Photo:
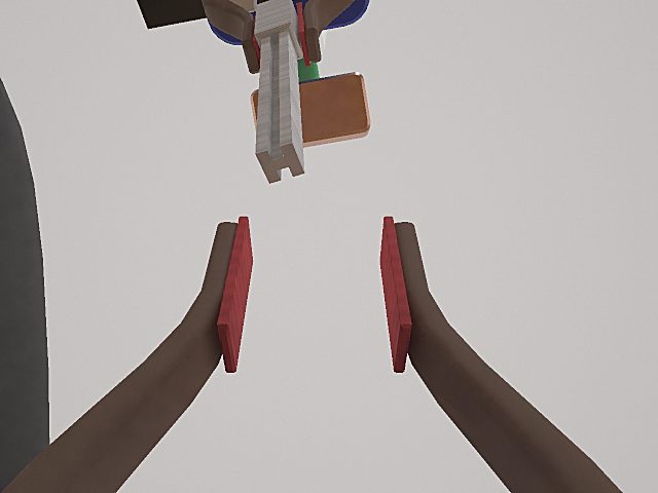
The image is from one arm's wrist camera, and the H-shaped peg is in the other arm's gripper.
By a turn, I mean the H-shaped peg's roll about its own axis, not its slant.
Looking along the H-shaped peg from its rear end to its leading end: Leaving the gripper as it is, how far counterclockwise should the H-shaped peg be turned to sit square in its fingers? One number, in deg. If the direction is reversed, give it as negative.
8
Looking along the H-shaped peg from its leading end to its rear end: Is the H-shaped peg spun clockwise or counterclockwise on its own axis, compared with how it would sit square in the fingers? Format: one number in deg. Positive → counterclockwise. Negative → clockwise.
8
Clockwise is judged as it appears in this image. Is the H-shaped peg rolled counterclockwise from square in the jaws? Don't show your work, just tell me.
yes
